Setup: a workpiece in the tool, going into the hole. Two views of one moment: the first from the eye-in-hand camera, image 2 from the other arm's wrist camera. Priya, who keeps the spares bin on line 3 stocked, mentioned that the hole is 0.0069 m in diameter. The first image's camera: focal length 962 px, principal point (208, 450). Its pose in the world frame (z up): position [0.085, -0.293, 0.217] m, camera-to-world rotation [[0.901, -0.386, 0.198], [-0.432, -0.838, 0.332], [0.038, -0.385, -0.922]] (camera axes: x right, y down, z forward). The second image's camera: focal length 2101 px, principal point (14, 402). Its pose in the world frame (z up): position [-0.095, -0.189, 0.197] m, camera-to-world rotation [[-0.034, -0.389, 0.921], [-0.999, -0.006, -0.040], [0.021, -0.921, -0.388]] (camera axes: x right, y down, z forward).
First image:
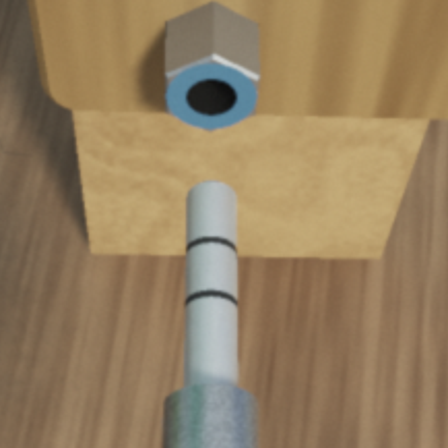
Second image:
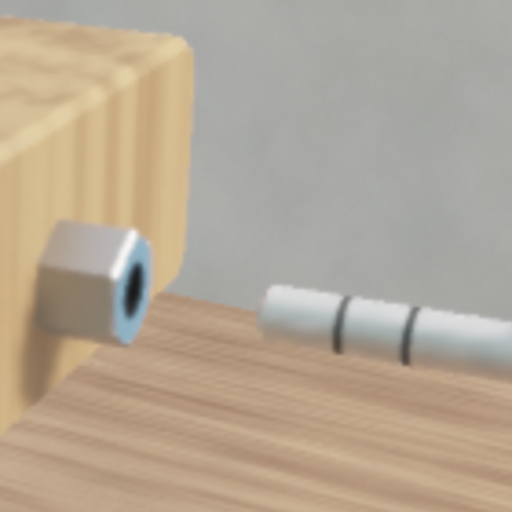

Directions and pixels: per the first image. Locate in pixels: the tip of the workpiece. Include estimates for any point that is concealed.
(211, 191)

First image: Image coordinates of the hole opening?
(211, 97)

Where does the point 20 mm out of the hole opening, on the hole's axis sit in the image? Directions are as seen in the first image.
(212, 222)

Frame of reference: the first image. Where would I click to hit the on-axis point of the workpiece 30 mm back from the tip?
(210, 405)

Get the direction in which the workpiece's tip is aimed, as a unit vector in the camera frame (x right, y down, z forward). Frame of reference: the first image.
[0.00, -0.92, 0.39]

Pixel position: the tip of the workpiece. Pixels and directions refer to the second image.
(261, 312)

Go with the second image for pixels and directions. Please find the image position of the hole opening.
(133, 290)

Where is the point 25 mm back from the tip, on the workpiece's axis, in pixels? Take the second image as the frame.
(486, 349)

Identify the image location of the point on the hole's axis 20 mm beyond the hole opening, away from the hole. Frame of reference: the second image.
(304, 318)

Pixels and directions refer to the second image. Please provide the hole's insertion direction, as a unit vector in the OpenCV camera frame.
[-0.92, -0.17, 0.36]

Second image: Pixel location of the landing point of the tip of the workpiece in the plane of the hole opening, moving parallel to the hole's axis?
(133, 291)

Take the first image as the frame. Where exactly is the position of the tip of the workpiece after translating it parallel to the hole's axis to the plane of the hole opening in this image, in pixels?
(210, 97)
